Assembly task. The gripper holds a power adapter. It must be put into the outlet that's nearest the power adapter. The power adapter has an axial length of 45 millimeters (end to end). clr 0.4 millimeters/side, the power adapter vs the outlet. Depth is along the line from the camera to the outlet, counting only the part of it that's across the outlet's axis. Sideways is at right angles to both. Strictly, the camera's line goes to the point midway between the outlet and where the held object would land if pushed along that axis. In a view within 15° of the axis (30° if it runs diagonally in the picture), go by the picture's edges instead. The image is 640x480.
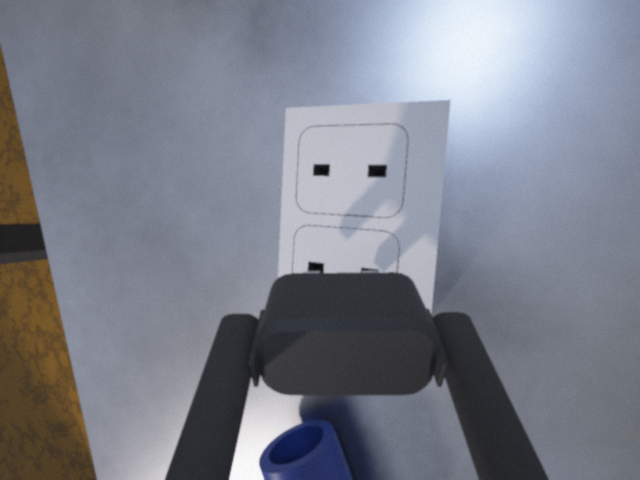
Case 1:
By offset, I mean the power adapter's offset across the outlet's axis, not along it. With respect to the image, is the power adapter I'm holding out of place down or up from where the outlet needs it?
down
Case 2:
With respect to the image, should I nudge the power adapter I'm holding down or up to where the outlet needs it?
up
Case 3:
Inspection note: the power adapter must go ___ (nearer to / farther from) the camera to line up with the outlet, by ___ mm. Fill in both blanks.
Farther from, 0.8 mm
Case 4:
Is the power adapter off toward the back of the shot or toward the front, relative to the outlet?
Toward the front
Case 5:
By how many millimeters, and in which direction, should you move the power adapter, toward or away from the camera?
0.8 mm away from the camera
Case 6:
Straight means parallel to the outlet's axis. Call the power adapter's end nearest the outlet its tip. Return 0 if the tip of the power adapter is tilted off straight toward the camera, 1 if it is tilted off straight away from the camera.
1
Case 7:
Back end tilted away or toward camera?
toward
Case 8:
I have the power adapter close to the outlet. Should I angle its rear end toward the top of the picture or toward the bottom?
Top
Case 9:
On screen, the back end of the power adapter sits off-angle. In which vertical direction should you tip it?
Up
